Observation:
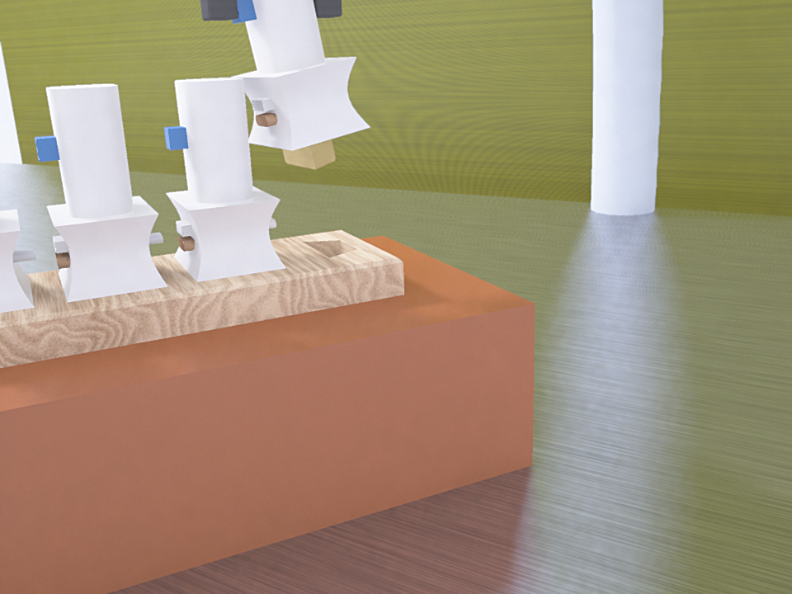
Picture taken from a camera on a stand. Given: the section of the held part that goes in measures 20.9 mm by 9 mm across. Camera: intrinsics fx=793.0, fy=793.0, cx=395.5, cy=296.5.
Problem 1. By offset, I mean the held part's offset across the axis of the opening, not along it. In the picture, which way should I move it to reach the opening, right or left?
right
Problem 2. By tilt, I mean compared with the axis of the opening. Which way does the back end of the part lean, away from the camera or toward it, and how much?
Toward the camera, 4 degrees.
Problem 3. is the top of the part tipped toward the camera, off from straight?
yes
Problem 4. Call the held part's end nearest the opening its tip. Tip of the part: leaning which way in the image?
Right
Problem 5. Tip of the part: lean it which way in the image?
Left
